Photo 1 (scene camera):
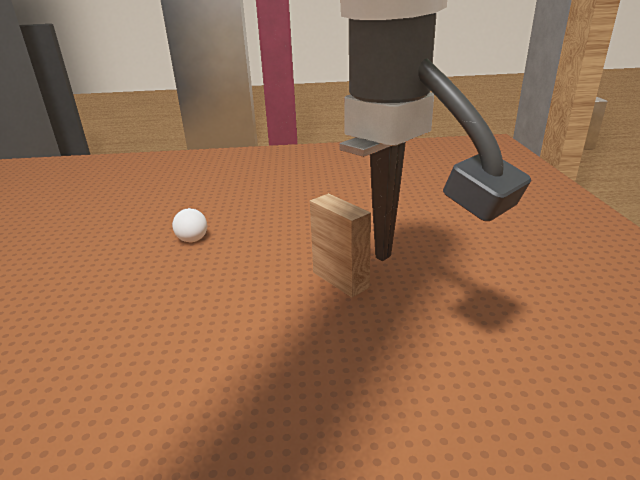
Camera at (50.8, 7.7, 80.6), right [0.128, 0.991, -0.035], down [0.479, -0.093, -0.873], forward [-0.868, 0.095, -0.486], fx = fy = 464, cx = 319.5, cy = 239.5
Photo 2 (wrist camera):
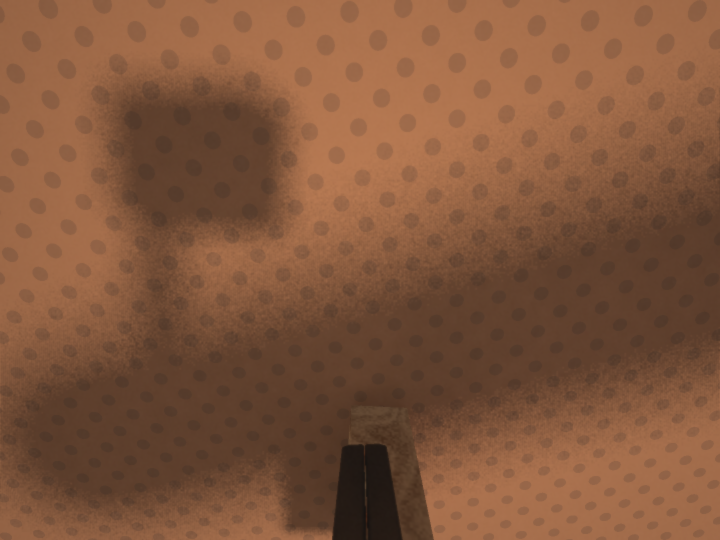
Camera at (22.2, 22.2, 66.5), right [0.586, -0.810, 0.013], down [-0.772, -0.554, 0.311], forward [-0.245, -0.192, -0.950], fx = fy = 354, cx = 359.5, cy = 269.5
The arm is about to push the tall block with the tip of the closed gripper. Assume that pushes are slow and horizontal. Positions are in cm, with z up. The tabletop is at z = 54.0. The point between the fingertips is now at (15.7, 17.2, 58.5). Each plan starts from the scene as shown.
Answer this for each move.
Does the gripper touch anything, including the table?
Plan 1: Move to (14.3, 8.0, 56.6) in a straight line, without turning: Yes
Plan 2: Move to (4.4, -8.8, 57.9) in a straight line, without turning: Yes
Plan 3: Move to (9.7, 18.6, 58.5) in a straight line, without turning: No
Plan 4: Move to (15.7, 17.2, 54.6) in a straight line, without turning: No
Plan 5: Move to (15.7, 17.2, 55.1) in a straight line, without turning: No
